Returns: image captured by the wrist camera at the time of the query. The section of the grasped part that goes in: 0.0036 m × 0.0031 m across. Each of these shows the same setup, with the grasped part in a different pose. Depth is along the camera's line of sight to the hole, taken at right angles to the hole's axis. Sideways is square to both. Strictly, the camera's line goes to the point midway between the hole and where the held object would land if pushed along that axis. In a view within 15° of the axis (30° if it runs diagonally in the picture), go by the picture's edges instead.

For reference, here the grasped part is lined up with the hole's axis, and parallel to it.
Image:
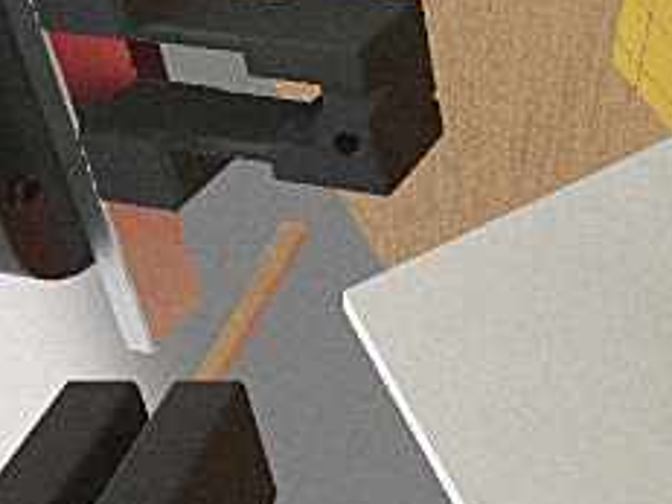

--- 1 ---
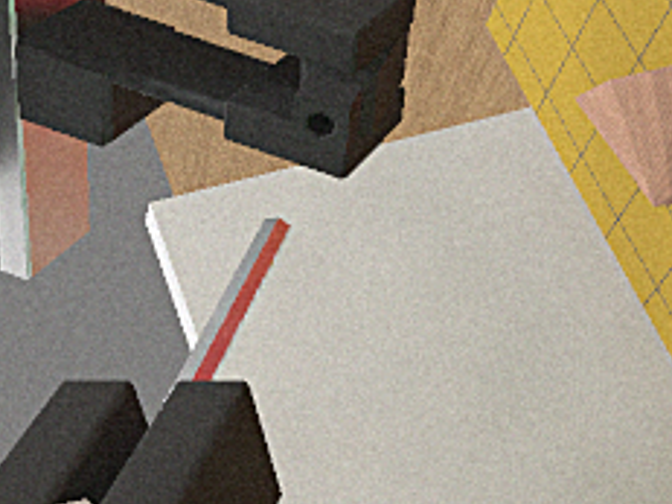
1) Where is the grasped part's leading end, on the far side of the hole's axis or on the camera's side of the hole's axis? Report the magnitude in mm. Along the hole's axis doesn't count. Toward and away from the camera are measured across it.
2.7 mm to the far side
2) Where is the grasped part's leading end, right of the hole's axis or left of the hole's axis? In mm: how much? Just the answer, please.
2.0 mm right
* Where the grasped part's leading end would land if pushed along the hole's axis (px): (325, 146)

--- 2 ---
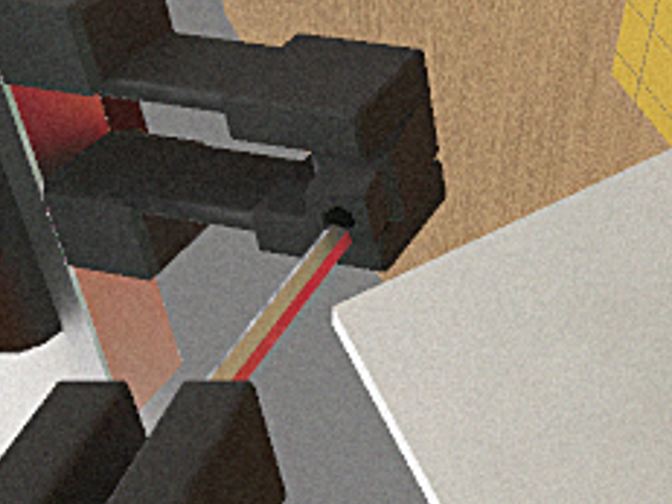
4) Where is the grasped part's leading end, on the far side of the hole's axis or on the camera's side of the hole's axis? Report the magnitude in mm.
1.5 mm to the far side
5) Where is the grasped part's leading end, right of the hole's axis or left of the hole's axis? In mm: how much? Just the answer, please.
0.8 mm right
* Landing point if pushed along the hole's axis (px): (341, 231)

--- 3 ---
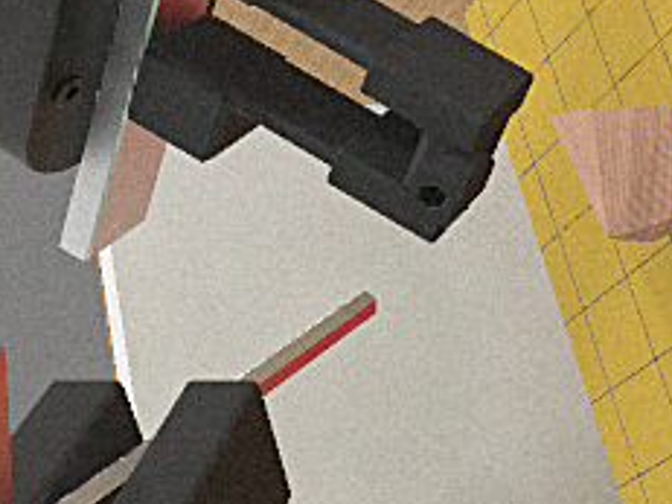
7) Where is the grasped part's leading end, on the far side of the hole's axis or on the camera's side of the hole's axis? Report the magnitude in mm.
0.1 mm to the camera's side
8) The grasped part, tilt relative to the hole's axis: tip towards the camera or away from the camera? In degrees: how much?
11.8° away
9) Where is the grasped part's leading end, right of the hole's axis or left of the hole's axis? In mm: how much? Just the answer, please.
1.1 mm left
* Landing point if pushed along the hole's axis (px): (425, 194)

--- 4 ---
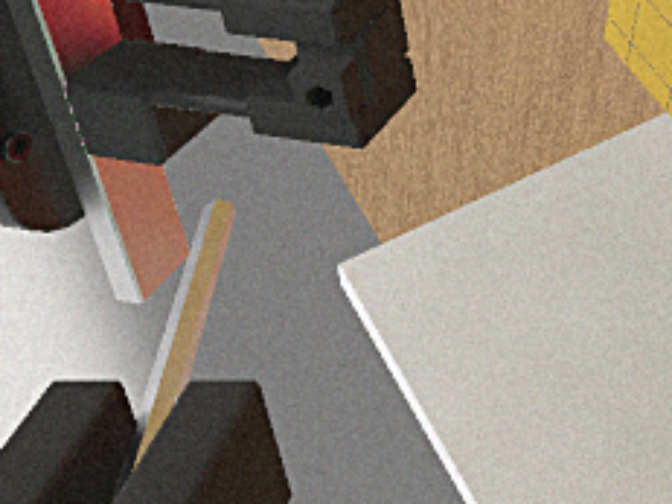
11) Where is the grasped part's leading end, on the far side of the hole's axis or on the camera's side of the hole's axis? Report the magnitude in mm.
1.7 mm to the camera's side
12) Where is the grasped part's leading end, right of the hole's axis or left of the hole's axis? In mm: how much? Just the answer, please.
2.6 mm left
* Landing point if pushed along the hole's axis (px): (308, 82)

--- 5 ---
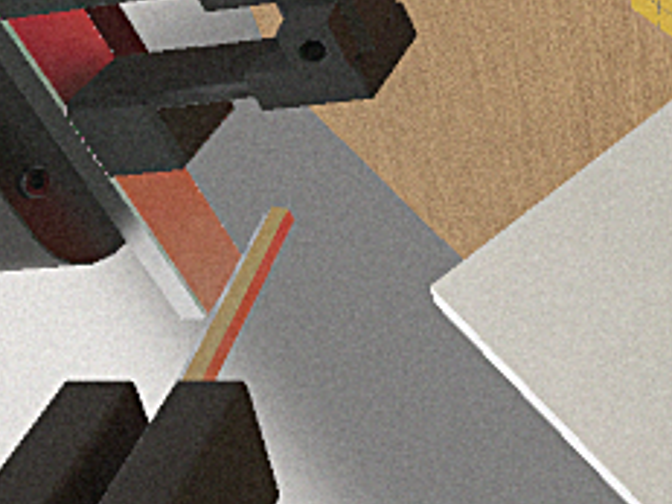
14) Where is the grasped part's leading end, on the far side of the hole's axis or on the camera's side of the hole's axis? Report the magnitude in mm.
5.4 mm to the far side
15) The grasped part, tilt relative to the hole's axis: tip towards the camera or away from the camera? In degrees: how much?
3.4° towards
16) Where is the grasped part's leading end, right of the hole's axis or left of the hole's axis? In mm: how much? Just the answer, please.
5.1 mm right
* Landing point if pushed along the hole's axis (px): (334, 94)

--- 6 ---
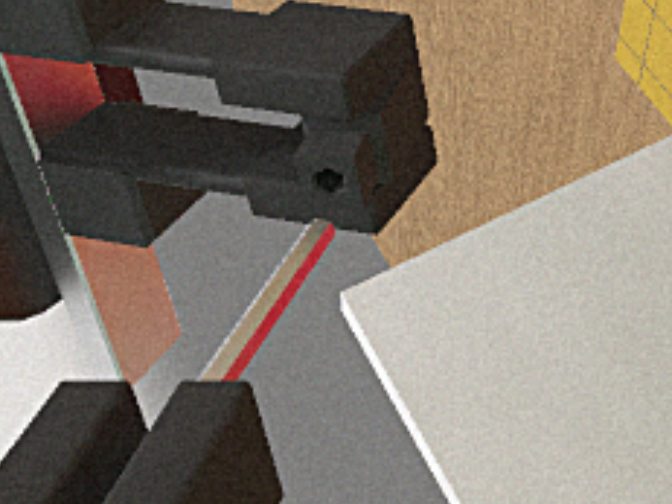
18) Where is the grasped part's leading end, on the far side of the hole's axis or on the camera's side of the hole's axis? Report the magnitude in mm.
3.4 mm to the far side
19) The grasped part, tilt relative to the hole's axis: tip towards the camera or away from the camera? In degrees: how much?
2.9° towards
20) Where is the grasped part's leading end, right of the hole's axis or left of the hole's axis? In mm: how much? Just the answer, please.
2.1 mm right
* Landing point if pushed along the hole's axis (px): (334, 208)

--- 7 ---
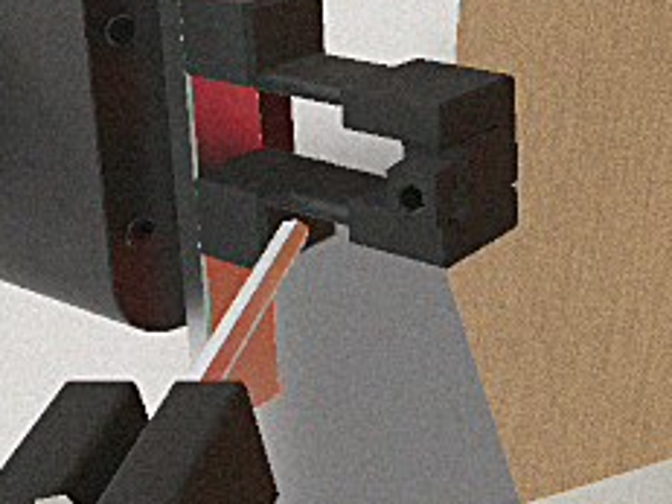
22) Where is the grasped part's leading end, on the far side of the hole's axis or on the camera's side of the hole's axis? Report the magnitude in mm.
1.2 mm to the far side
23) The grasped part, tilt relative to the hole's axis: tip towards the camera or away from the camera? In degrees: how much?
0.5° away
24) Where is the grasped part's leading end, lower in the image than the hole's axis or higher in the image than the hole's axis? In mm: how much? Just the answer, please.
5.4 mm higher
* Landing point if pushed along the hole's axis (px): (382, 172)
